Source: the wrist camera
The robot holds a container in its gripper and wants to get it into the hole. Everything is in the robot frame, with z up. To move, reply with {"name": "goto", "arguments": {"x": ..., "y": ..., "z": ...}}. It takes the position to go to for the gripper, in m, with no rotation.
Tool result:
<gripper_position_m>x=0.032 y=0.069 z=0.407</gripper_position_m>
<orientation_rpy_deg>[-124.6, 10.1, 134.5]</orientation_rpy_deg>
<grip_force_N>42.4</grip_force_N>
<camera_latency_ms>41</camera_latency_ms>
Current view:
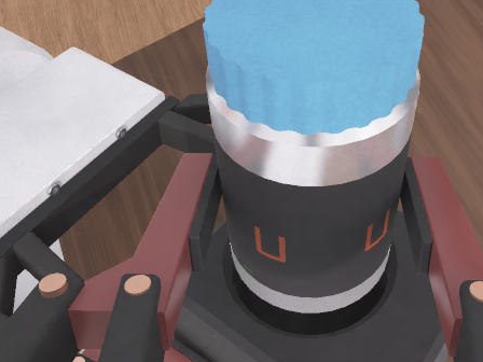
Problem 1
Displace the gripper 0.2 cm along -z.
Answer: {"name": "goto", "arguments": {"x": 0.032, "y": 0.069, "z": 0.405}}
